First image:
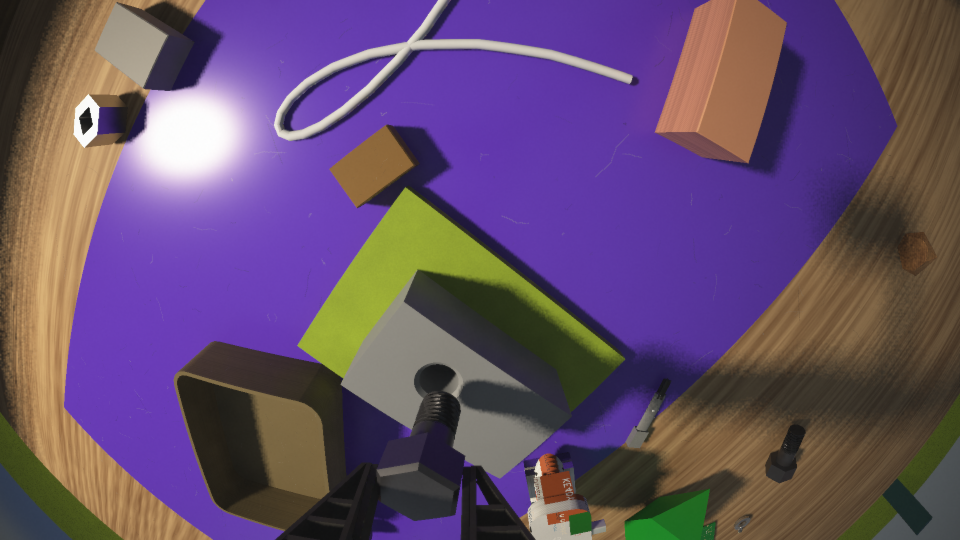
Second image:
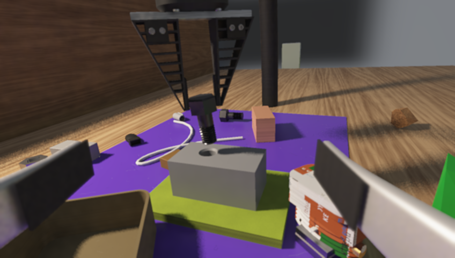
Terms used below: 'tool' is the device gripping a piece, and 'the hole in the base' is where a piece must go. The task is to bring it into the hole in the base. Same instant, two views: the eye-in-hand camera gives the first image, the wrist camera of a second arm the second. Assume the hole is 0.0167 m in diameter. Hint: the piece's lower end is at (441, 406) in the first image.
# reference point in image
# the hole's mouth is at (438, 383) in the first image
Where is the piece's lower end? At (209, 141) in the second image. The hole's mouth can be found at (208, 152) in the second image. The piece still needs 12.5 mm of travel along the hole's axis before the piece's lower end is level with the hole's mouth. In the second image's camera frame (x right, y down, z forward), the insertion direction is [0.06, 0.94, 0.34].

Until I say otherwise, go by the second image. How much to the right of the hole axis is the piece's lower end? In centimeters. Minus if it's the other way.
0.24
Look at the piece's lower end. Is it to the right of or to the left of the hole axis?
Right
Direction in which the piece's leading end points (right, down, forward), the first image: [0.08, -0.31, 0.95]
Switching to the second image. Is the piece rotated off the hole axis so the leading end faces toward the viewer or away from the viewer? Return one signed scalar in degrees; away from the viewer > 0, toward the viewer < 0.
1
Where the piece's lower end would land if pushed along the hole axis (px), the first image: (443, 388)
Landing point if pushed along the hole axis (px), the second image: (210, 152)
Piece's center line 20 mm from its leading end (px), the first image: (432, 438)
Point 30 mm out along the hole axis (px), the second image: (205, 125)
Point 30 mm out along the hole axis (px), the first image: (432, 429)
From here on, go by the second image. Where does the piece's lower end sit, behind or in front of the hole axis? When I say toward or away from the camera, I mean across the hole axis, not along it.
In front
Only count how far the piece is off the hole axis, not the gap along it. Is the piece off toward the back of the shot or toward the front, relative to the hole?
Toward the front
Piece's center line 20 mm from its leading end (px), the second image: (206, 123)
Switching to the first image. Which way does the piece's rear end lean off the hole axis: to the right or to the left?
Left
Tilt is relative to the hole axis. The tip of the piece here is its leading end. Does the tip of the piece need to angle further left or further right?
Further left
